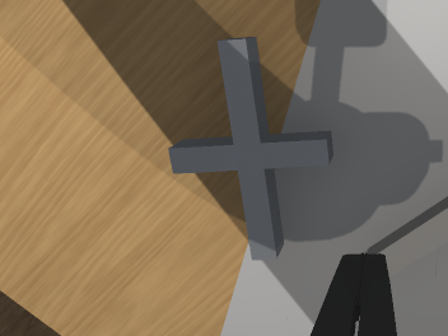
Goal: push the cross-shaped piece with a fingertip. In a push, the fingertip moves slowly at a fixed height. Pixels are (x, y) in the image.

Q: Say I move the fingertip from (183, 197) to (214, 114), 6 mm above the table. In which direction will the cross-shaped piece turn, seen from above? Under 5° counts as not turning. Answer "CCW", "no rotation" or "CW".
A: CW
